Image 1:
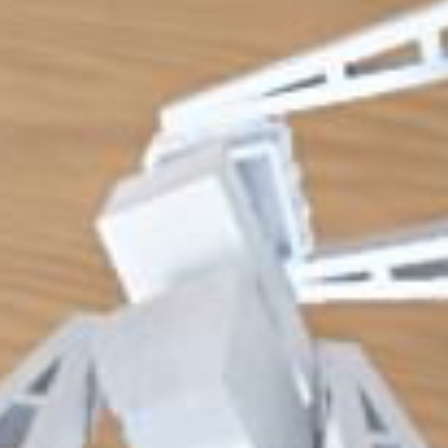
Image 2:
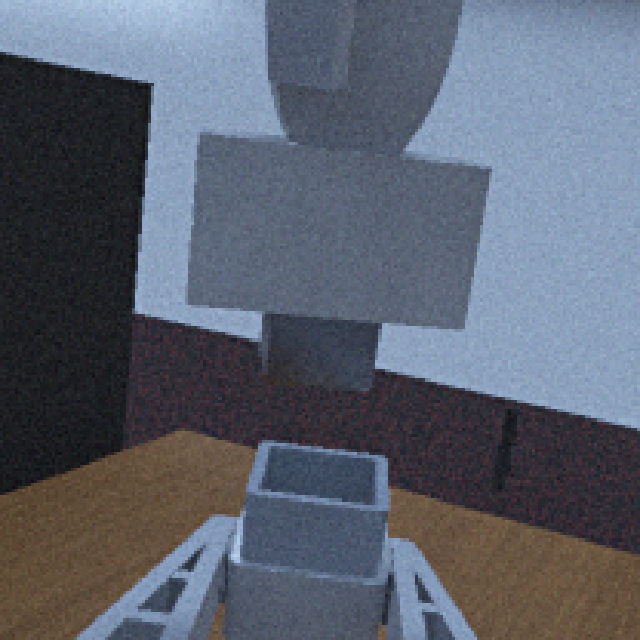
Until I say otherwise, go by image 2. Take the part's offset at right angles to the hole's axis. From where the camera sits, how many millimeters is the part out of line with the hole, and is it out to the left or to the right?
3.1 mm, to the left

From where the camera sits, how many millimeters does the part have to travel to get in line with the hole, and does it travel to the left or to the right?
3.1 mm, to the right
